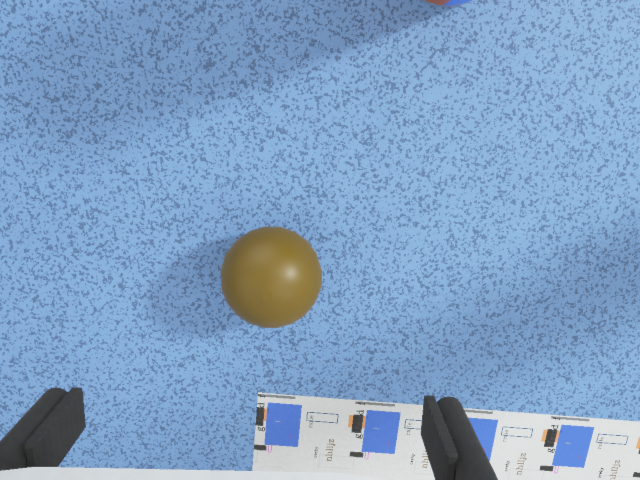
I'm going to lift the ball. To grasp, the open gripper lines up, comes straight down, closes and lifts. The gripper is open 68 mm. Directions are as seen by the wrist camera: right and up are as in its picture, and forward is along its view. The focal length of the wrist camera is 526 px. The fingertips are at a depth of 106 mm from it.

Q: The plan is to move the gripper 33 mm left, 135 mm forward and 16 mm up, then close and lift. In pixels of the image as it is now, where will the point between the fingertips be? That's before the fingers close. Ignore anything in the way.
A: [219, 279]

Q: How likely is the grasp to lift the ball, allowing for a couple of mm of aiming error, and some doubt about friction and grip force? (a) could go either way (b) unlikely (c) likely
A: b

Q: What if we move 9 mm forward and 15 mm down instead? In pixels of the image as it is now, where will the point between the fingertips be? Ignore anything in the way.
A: [259, 464]

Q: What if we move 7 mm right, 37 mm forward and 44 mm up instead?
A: [295, 204]
